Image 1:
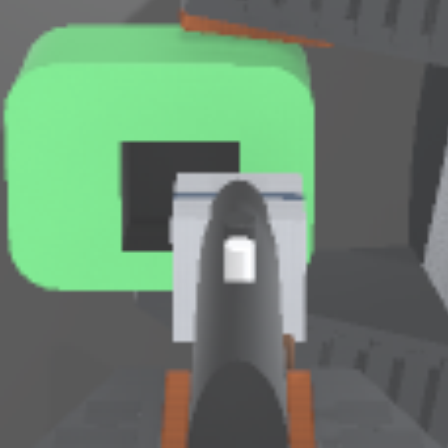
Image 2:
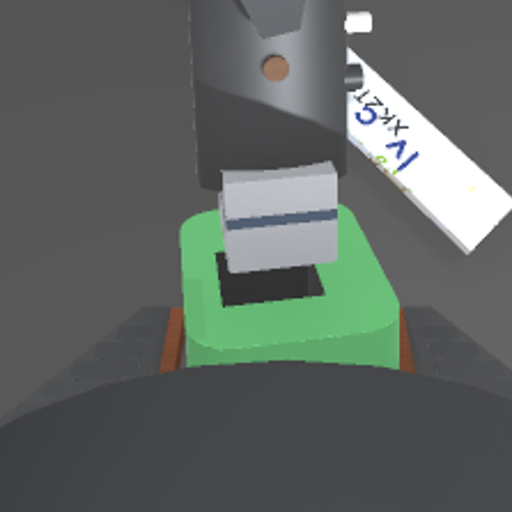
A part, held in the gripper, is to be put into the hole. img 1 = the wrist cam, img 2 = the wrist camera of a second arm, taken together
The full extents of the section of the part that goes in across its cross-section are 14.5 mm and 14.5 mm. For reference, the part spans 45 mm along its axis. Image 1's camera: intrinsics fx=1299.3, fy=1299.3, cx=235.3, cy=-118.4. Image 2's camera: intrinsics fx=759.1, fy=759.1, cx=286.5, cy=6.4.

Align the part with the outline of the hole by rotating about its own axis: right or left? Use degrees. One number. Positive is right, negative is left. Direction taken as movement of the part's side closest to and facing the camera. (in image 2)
0
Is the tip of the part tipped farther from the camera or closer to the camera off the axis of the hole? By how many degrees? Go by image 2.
0 degrees
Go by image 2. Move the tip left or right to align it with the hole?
left
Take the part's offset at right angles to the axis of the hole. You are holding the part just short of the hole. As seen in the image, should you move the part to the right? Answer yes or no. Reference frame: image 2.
No
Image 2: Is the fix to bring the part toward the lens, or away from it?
Away from the lens, 7 mm.
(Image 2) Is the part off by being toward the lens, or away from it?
Toward the lens, 7 mm.
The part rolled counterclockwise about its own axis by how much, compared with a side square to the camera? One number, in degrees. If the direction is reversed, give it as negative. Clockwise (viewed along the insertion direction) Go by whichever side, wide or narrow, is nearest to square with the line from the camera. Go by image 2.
8
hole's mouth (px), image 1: (180, 196)
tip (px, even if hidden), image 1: (238, 227)
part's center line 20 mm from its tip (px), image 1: (238, 316)
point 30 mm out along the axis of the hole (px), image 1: (167, 323)
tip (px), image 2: (275, 241)
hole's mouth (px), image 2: (267, 272)
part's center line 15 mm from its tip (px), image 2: (272, 140)
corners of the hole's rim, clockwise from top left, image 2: (214, 252), (306, 242), (326, 295), (222, 307)
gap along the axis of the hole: 9 mm
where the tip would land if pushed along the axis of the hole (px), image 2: (277, 300)
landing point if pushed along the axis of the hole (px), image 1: (239, 194)
